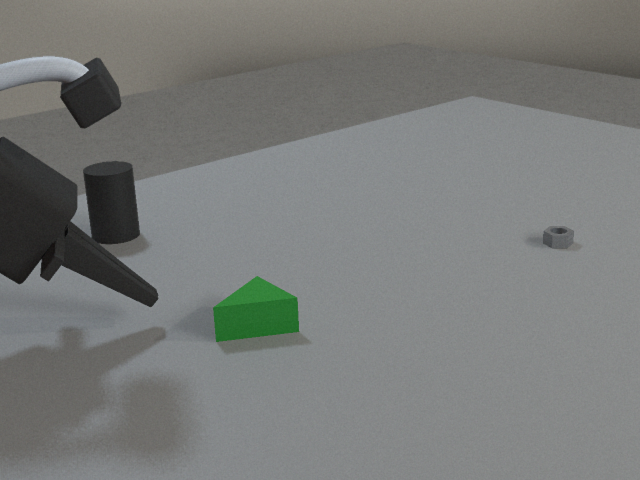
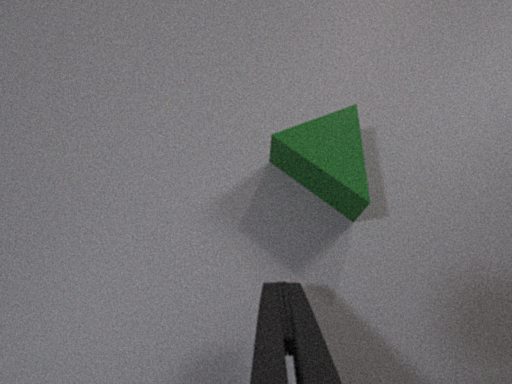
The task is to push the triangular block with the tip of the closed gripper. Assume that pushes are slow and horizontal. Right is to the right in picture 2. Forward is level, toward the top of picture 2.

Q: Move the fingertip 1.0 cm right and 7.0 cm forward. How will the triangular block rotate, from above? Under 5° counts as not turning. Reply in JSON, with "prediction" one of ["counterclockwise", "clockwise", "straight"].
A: {"prediction": "clockwise"}
